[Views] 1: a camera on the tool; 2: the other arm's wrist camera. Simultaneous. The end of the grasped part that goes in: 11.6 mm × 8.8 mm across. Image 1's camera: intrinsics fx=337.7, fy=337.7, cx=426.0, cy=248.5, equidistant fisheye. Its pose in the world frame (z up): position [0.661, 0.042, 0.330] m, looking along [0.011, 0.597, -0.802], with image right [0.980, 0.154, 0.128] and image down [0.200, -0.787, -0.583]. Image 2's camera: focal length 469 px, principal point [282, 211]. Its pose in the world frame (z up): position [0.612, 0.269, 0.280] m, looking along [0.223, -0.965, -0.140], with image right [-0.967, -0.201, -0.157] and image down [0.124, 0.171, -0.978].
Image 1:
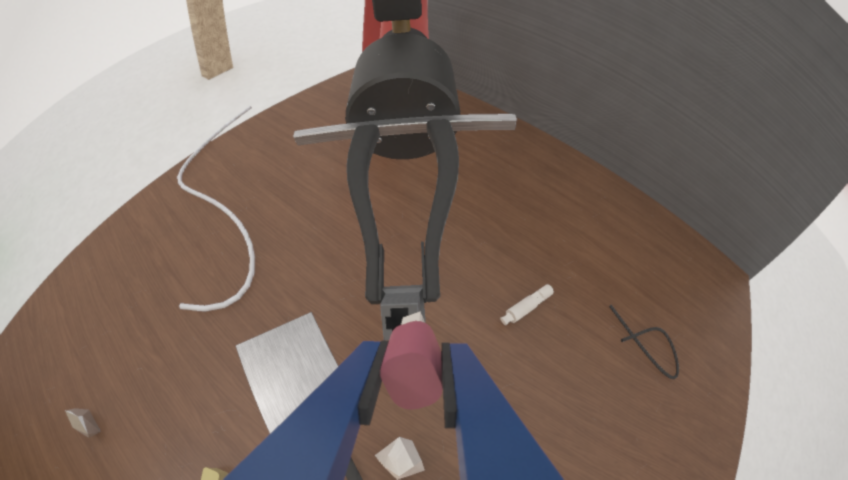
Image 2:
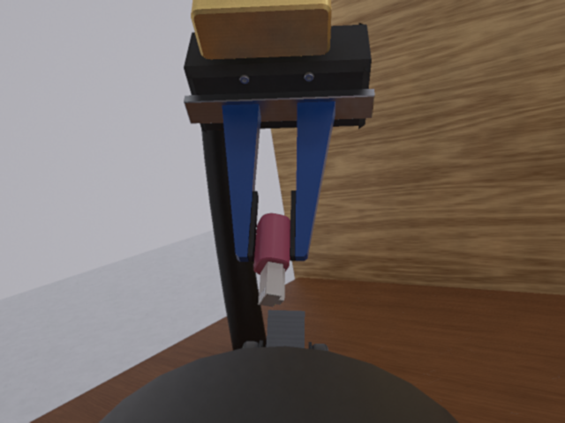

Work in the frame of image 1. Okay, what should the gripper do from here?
Twist the grasped part 18.0° clockwise, as seen from its tail end. Shift the grasped part 6.7 mm to the left and 1.7 mm away from the viewer. Then slide it straight in.
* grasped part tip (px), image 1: [417, 328]
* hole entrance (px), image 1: [400, 322]
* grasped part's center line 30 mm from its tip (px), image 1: [413, 367]
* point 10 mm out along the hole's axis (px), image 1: [397, 332]
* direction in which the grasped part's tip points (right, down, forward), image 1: [0.02, -0.14, 0.99]
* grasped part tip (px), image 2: [269, 300]
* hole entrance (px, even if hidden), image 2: [286, 317]
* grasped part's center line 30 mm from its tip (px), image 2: [272, 239]
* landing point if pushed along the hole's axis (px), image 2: [269, 316]
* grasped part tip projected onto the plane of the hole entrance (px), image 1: [418, 321]
